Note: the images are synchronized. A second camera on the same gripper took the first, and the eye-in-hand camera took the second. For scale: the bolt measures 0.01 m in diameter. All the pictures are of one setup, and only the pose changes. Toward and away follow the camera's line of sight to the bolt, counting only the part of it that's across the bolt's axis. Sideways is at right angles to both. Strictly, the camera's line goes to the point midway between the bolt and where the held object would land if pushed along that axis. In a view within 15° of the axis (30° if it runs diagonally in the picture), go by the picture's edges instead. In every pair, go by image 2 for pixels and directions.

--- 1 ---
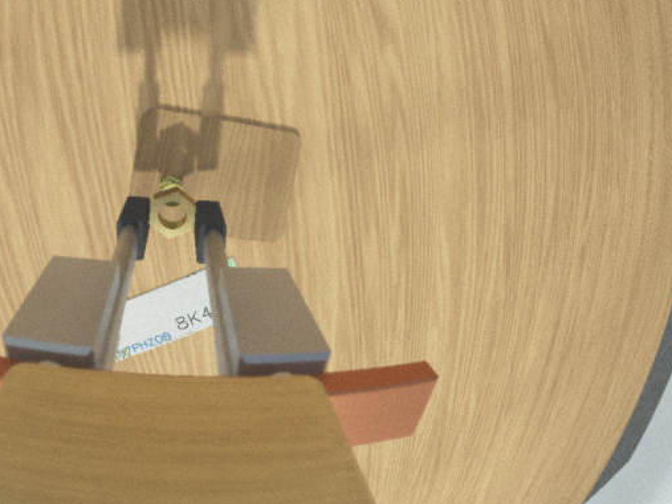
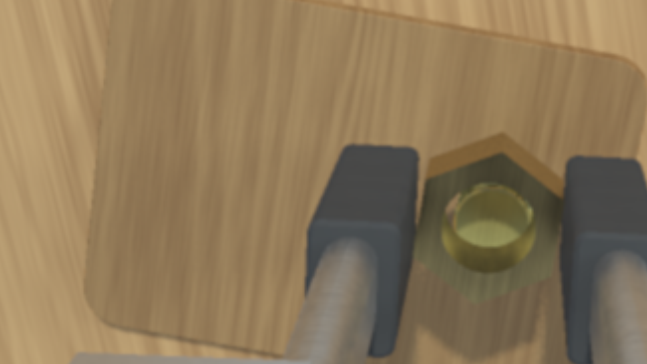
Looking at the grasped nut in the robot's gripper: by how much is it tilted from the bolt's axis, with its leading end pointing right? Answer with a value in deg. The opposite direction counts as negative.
-4
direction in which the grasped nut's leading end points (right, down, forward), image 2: [-0.07, -0.19, 0.98]

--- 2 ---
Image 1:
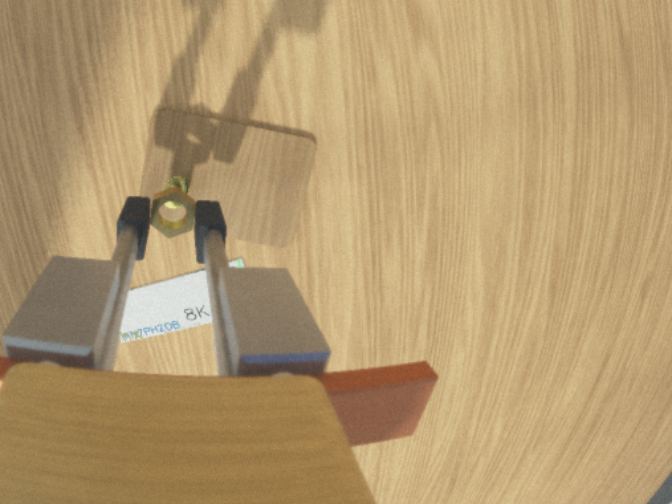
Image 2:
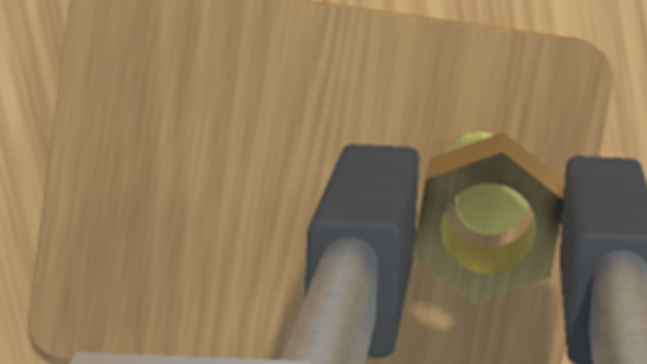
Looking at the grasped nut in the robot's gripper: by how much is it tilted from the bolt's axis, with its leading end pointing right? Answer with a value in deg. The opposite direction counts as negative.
9
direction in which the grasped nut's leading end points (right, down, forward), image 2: [-0.07, -0.19, 0.98]
